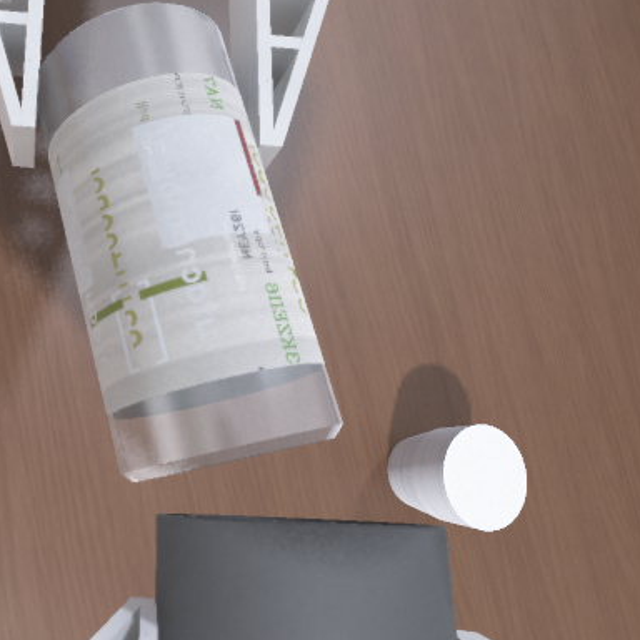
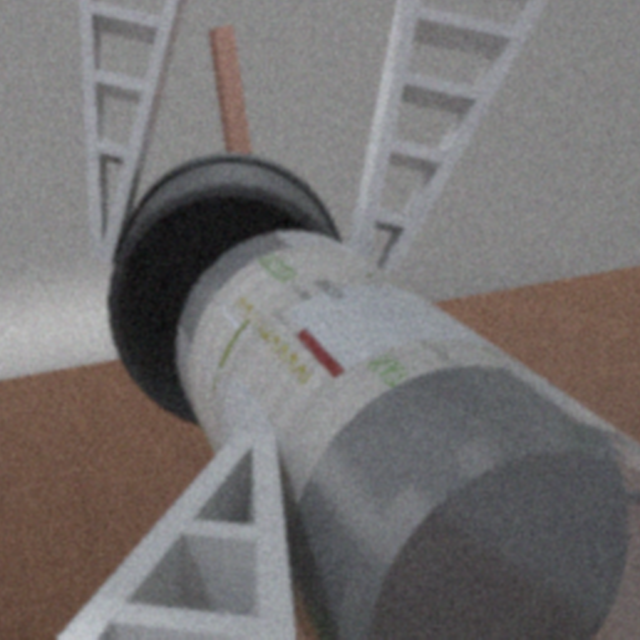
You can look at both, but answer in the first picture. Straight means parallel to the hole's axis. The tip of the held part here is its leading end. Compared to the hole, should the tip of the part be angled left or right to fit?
Left.

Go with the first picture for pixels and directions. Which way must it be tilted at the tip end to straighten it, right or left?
left

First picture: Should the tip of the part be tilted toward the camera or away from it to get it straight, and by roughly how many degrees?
Toward the camera, 5°

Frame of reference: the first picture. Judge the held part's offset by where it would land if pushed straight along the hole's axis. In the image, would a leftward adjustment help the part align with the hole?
No
